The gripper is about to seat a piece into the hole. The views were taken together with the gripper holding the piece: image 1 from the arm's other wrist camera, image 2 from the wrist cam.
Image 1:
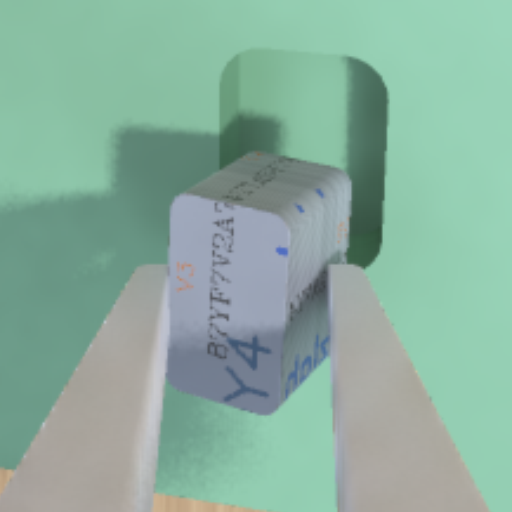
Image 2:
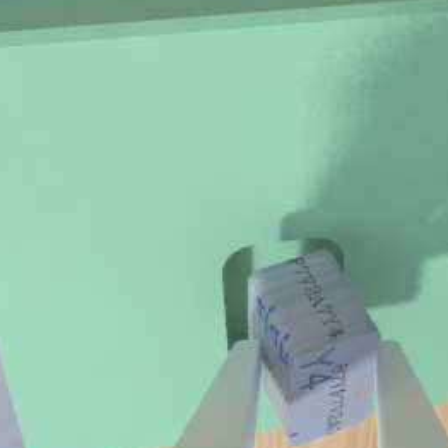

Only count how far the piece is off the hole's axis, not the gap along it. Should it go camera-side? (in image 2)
No.

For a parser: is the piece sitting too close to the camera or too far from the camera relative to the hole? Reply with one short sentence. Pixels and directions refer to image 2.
It is too close to the camera.

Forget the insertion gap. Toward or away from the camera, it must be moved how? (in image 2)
Away from the camera

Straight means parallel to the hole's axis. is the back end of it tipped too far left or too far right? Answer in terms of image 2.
right

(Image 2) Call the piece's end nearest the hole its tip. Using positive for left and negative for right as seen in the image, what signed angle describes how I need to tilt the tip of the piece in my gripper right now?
-12°

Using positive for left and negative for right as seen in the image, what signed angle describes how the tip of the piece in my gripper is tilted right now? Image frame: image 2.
12°

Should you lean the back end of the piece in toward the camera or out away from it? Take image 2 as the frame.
toward

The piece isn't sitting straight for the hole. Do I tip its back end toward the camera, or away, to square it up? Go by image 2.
Toward
